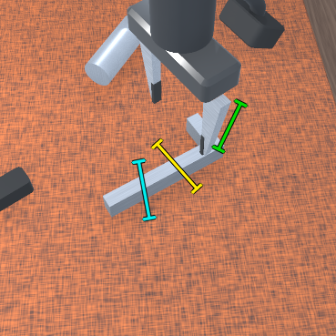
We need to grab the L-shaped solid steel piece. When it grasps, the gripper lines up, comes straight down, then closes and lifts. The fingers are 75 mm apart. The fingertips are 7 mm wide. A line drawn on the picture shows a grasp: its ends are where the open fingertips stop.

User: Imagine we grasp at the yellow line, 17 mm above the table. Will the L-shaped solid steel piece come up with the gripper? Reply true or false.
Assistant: true
